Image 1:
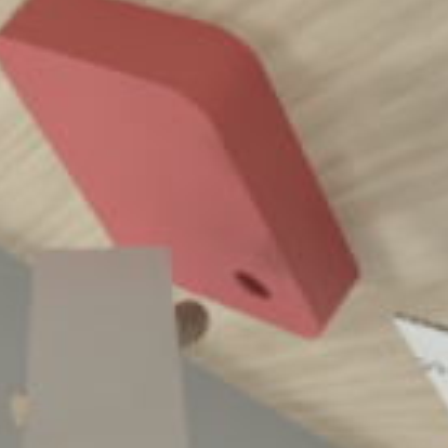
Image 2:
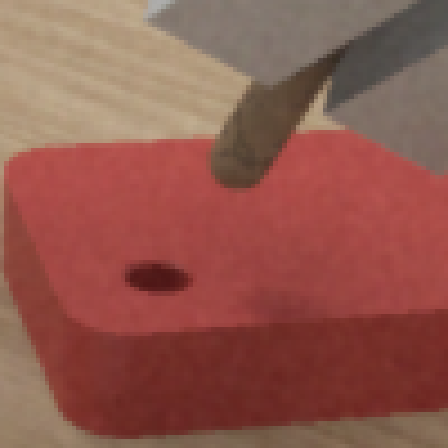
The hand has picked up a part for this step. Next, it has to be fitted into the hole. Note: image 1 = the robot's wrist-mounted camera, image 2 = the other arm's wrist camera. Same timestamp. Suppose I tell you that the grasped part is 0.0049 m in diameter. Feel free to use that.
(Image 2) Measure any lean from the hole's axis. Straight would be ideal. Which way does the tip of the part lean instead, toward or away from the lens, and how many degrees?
Toward the lens, 9°

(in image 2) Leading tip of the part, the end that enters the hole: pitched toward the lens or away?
Toward the lens

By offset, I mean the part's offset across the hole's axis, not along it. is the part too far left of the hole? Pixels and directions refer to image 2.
no

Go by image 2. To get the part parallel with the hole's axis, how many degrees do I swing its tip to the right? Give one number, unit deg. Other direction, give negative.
+28

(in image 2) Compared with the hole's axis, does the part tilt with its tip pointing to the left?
Yes

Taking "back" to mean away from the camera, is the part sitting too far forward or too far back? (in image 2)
too far back
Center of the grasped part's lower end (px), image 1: (202, 313)
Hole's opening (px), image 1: (251, 286)
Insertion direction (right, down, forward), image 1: [0.56, -0.72, 0.41]
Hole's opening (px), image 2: (159, 276)
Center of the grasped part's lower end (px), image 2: (223, 184)
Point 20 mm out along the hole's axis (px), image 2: (170, 38)
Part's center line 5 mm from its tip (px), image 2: (257, 131)
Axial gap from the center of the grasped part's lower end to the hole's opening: 8 mm
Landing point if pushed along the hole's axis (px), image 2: (217, 272)
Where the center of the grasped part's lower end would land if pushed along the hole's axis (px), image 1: (239, 263)

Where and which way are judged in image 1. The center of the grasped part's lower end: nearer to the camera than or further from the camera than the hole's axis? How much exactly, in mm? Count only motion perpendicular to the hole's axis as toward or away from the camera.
Nearer, 4 mm

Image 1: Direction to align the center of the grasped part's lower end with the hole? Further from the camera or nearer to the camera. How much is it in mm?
Further, 4 mm
